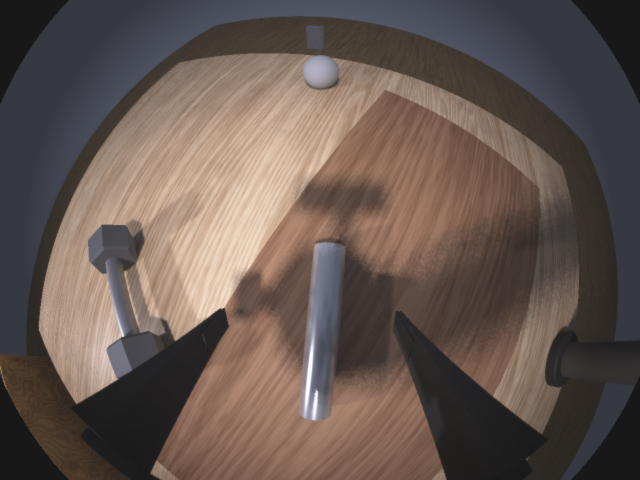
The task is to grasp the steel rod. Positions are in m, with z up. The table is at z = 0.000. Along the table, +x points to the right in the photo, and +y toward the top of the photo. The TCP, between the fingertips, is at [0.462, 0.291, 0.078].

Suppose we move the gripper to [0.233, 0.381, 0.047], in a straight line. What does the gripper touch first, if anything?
The dumbbell

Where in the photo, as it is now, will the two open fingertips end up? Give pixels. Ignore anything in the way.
[102, 219] and [146, 214]

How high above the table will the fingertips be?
0.047 m
